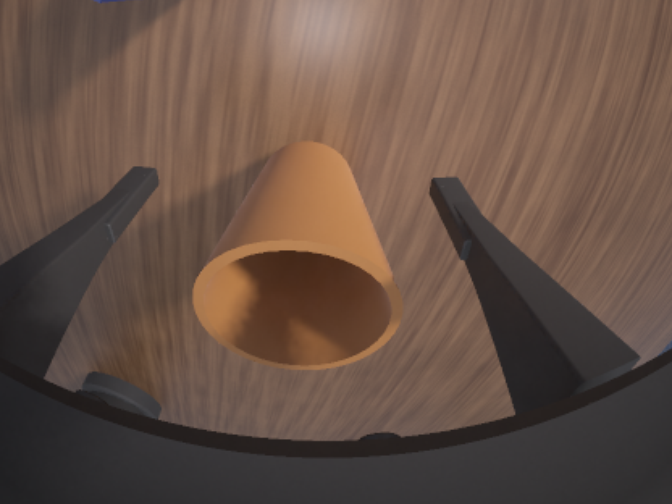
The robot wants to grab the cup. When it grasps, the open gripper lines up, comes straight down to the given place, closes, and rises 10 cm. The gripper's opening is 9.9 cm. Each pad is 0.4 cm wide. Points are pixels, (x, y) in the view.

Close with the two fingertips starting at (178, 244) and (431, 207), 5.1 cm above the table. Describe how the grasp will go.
It's held firmly, and lifts cleanly.
